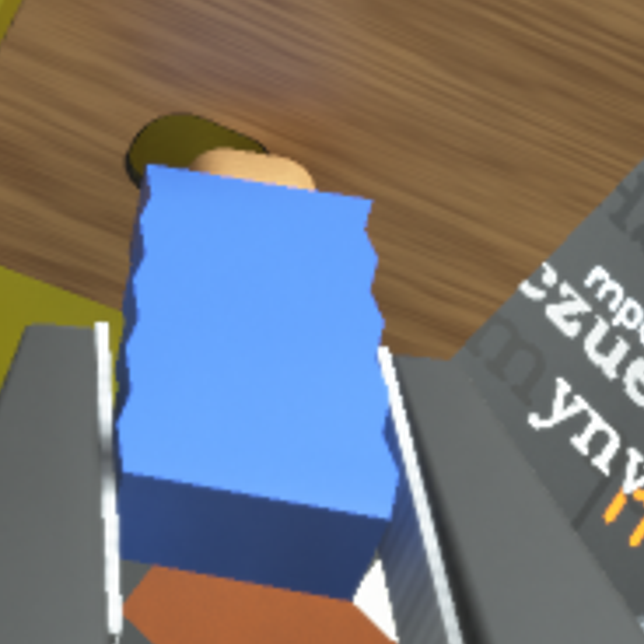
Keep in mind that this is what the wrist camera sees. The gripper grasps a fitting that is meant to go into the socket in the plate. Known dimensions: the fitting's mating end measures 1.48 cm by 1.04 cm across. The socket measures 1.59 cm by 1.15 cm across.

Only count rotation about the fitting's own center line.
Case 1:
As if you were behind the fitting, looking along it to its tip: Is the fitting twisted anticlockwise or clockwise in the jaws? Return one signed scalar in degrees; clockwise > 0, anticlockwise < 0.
0
